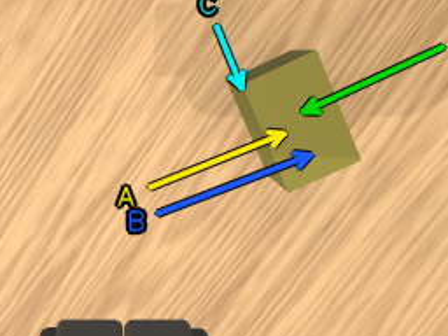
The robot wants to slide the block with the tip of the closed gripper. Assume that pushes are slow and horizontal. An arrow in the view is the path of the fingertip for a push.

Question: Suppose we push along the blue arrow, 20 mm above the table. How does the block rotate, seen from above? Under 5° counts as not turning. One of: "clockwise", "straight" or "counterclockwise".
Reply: counterclockwise
